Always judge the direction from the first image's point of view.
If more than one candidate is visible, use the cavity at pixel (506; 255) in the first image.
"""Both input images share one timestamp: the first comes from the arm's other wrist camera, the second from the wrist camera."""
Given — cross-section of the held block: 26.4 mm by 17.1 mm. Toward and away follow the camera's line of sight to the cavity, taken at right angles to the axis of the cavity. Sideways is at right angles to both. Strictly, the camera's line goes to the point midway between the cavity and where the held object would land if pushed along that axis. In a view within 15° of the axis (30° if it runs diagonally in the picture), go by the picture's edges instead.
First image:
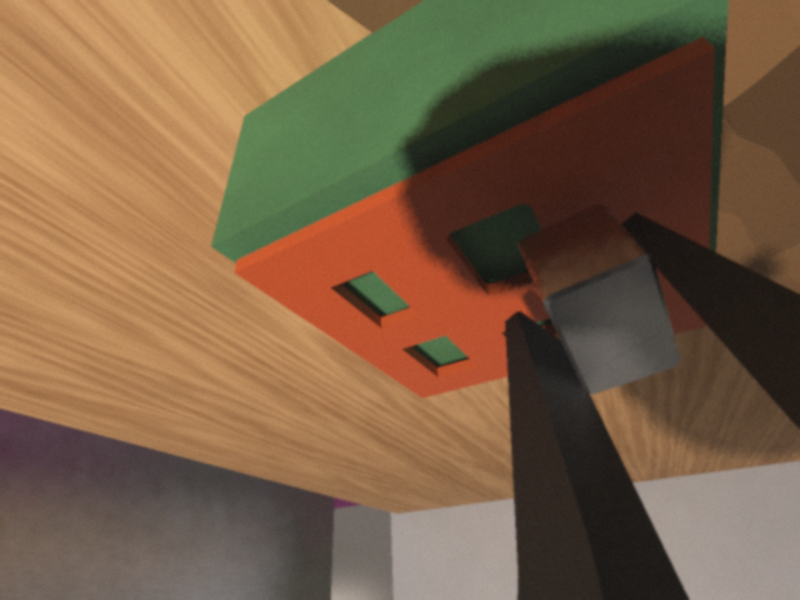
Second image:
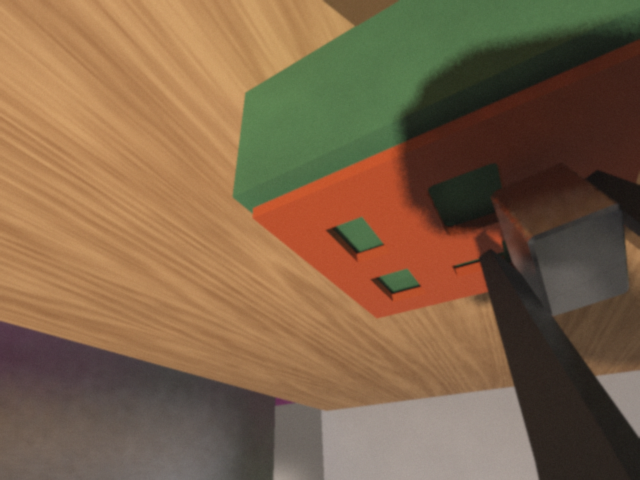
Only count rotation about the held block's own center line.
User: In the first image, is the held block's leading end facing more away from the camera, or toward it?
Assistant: away
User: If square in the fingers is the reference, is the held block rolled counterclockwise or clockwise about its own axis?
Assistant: clockwise
